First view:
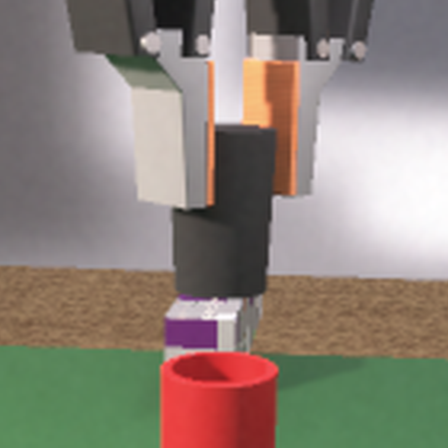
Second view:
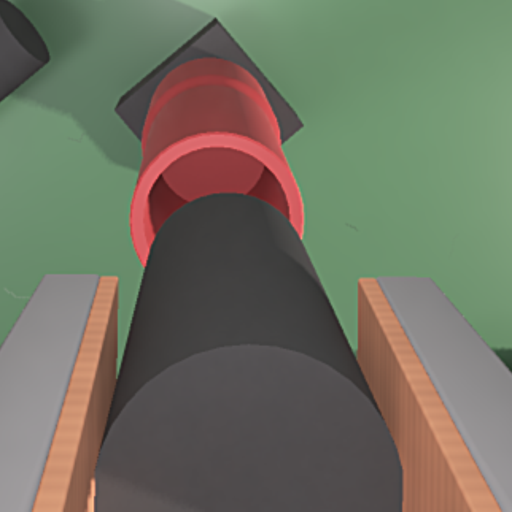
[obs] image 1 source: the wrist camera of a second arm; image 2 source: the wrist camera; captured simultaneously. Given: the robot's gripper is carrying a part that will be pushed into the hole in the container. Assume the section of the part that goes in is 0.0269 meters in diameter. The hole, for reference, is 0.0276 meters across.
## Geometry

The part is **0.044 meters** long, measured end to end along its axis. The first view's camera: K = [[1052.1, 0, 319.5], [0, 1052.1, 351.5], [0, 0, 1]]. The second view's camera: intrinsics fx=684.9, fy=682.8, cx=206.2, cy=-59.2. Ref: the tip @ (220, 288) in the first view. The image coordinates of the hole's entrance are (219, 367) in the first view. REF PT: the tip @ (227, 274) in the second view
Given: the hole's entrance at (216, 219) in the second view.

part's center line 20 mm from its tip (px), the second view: (234, 350)
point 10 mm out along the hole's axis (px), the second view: (218, 242)
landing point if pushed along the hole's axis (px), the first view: (219, 368)
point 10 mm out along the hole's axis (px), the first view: (220, 333)
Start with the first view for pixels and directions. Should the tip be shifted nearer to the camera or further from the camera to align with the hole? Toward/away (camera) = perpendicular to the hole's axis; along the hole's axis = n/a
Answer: further
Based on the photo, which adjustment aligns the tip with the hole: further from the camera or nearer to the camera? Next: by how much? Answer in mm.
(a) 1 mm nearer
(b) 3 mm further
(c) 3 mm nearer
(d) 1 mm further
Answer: d
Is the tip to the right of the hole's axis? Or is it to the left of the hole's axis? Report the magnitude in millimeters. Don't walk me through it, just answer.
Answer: 0 mm
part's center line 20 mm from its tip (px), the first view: (221, 216)
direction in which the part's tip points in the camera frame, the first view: [-0.04, 0.96, 0.28]
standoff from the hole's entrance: 23 mm
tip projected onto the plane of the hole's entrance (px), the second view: (221, 215)
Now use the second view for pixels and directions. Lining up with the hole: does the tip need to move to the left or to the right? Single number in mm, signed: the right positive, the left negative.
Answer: -1
